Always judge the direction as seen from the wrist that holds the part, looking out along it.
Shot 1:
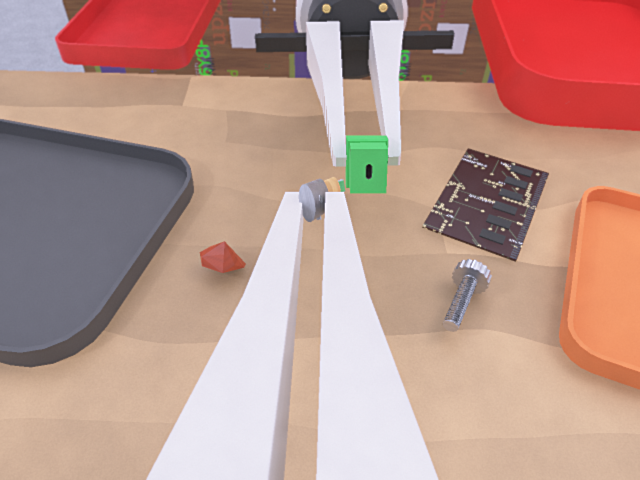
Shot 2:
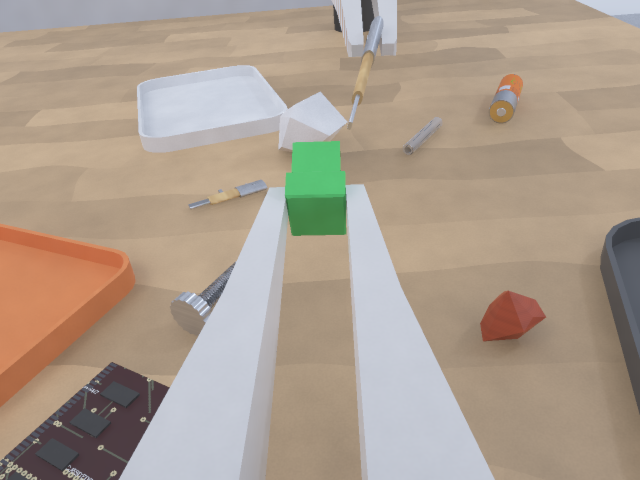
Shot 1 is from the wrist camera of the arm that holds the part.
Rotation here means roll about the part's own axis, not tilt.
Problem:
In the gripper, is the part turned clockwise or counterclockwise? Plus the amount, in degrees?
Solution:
10° counterclockwise
